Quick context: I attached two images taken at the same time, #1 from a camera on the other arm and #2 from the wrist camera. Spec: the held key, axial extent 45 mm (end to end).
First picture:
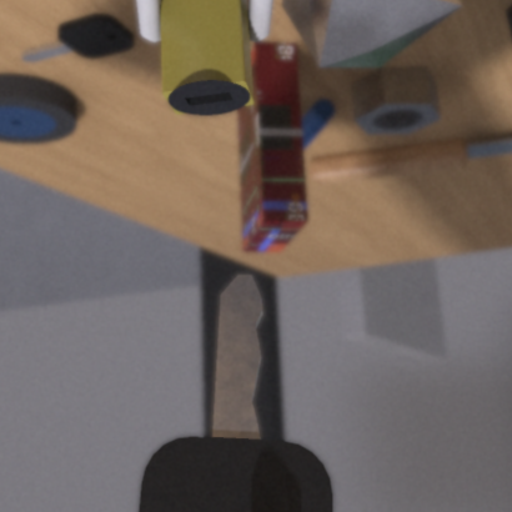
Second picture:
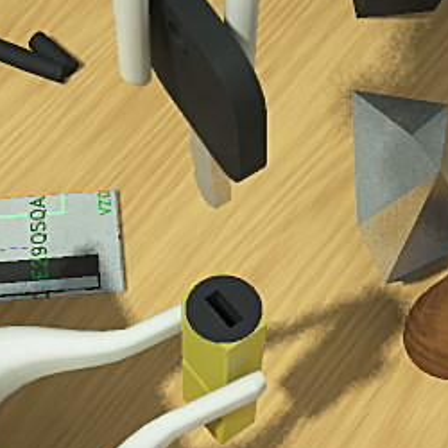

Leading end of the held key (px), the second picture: [212, 195]
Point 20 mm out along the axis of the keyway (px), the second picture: [227, 244]

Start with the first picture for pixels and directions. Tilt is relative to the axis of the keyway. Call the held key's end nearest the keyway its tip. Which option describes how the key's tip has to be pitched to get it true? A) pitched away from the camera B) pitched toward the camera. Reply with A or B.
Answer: B

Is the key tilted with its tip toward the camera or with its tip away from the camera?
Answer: It's tilted 7° with its tip away from the camera.

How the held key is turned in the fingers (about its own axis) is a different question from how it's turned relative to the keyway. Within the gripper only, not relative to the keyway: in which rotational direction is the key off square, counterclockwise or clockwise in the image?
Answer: Counterclockwise

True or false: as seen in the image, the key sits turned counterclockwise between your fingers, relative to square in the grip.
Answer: True
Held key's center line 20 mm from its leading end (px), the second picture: [204, 126]

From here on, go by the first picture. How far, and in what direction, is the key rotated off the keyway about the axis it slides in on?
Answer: 6 degrees clockwise
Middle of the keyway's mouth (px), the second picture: [223, 308]
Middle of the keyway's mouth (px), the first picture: [209, 98]
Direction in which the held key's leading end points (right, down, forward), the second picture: [0.07, 0.34, 0.94]
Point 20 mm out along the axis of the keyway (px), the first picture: [215, 225]
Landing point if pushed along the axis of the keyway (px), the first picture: [235, 95]
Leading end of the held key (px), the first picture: [245, 277]
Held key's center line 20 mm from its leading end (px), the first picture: [239, 425]
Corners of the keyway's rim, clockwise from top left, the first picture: [184, 97], [229, 91], [233, 99], [189, 105]
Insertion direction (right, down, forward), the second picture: [0.01, 0.47, 0.88]
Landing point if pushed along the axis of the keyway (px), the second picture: [210, 290]

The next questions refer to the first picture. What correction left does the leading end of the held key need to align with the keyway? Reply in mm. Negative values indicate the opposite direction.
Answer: 4.0

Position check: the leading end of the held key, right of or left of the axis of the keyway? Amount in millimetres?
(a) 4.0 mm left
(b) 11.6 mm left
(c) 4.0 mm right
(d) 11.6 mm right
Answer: c

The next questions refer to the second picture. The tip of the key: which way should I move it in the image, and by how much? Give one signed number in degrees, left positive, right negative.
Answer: 4°

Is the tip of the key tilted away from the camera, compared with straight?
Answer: Yes

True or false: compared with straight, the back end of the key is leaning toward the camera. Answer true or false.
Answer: true
